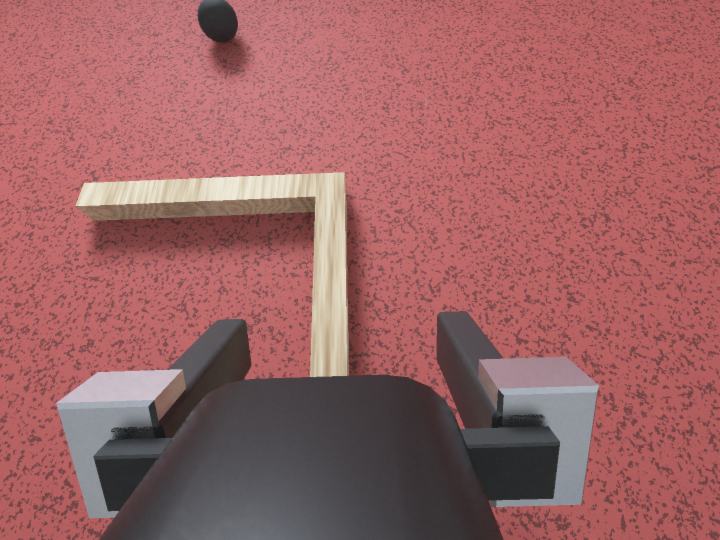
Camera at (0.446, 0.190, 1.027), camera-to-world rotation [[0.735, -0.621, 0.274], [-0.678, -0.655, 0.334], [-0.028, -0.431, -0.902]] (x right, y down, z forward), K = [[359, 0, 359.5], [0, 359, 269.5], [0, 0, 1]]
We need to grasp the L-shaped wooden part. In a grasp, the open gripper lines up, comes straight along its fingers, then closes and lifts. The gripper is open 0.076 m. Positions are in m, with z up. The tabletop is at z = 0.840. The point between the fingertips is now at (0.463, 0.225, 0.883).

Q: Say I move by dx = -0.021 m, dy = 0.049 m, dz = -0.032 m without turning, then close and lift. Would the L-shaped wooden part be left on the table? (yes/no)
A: yes

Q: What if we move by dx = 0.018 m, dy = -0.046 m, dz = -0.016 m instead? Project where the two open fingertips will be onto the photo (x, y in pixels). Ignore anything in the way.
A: (359, 402) and (541, 396)

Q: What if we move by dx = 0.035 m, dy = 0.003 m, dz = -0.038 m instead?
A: (322, 312) and (465, 307)

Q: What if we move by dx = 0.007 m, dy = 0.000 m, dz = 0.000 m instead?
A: (264, 331) and (448, 324)

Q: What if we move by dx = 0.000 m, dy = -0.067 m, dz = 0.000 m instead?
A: (361, 483) and (583, 477)
